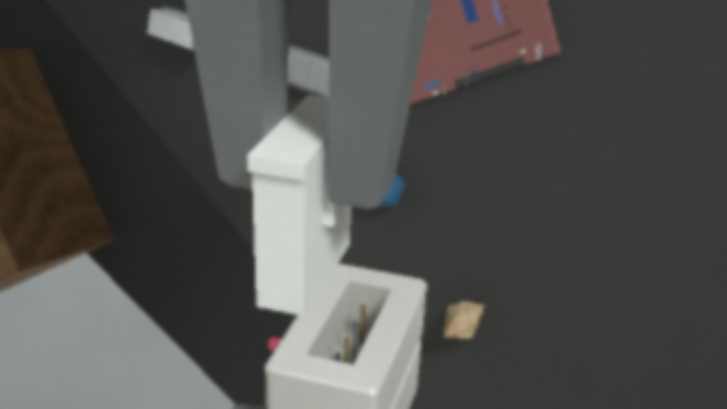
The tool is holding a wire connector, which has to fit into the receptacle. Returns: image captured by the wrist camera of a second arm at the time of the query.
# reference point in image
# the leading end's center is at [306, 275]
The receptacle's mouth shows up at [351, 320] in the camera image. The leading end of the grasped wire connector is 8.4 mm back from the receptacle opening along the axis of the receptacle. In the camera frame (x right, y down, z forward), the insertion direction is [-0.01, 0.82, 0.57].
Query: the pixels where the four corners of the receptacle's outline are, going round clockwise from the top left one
[349, 280], [392, 289], [353, 365], [306, 354]
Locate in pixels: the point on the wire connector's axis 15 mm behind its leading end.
[306, 179]
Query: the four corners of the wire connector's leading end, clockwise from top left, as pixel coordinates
[307, 238], [349, 245], [304, 317], [257, 307]
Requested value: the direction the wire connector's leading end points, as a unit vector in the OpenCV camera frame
[-0.01, 0.82, 0.57]
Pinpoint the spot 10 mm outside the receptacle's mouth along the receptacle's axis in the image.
[353, 263]
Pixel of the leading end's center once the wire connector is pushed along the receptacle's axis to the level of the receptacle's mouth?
[306, 322]
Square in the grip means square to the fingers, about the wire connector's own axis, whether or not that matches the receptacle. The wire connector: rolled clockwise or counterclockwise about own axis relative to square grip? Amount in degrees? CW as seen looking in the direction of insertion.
0°
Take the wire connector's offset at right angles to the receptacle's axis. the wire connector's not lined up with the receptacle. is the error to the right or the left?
to the left
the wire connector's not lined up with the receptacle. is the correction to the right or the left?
to the right
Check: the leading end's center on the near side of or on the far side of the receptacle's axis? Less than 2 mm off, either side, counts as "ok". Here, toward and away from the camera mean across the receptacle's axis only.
ok
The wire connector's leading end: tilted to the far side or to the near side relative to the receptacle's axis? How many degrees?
0°
